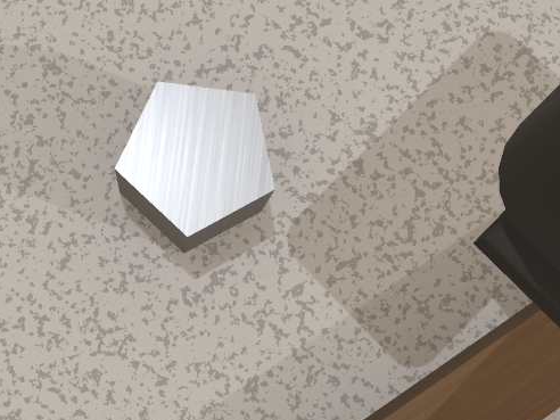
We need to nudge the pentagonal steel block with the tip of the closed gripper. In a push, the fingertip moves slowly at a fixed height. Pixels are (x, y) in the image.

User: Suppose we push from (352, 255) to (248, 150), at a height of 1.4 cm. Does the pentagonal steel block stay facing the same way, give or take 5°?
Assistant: No
